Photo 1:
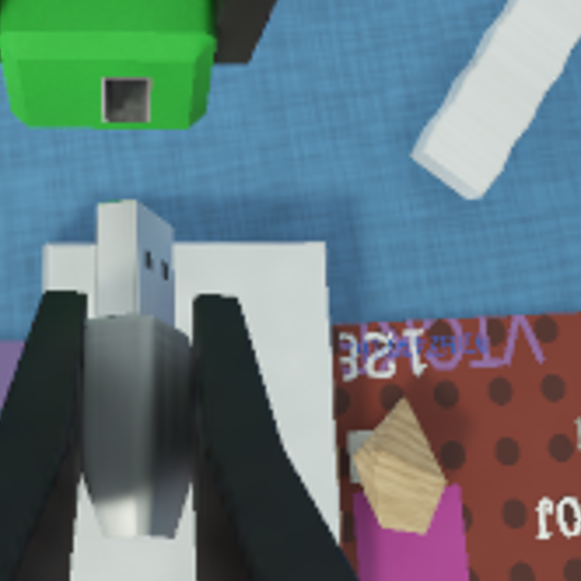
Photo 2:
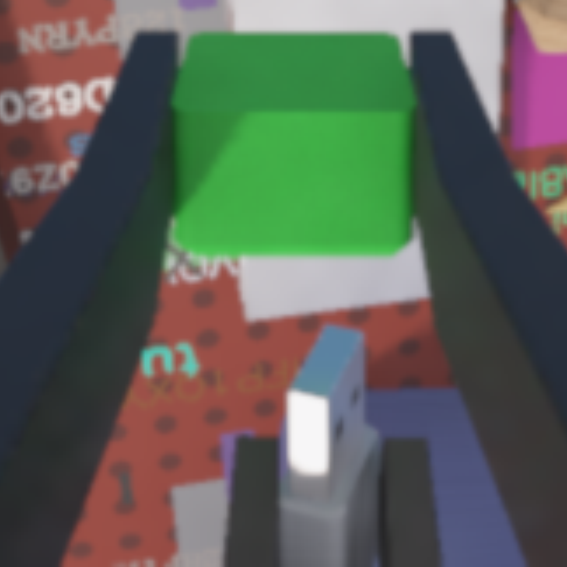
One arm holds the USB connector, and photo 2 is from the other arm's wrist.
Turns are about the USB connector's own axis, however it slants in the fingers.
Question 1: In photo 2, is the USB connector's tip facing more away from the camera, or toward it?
toward

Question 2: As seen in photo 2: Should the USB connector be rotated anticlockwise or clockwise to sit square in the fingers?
anticlockwise

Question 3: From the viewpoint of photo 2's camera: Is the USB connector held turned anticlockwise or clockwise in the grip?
clockwise
